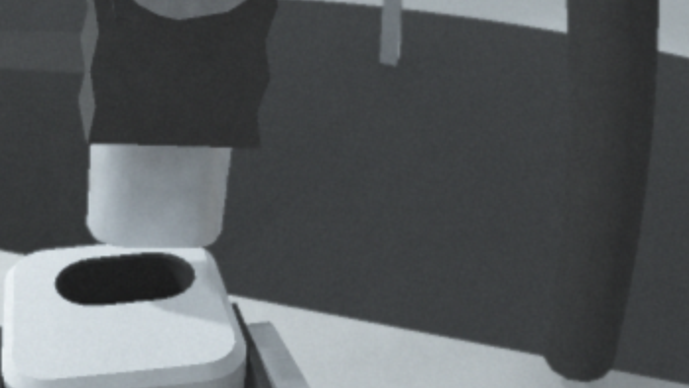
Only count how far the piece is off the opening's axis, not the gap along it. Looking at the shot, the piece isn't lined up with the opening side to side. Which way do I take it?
Left
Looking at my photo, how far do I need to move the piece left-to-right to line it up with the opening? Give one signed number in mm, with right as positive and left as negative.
-5.6 mm
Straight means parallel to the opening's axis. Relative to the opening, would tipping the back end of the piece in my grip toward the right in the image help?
No
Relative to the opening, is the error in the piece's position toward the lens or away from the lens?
Away from the lens
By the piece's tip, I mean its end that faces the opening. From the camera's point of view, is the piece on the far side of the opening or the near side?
The far side
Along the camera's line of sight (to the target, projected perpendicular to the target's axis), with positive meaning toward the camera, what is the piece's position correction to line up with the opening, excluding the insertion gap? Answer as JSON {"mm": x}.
{"mm": 1.8}
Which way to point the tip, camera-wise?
Away from the camera.
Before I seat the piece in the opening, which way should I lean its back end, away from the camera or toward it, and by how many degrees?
Toward the camera, by 5.0 degrees.
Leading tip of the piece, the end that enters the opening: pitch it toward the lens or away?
Away
